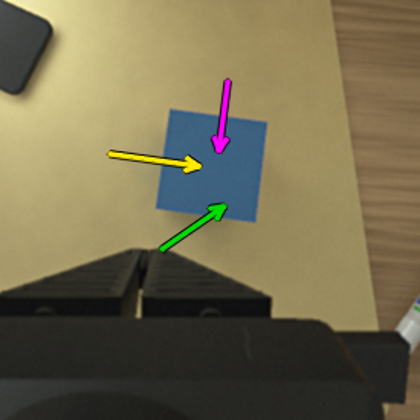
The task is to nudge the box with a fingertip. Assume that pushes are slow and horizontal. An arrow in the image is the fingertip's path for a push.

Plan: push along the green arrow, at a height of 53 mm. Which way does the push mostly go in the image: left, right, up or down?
right

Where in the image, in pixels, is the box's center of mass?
[207, 169]

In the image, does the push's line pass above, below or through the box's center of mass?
Below it

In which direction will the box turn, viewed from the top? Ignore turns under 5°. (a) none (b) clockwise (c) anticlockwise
c
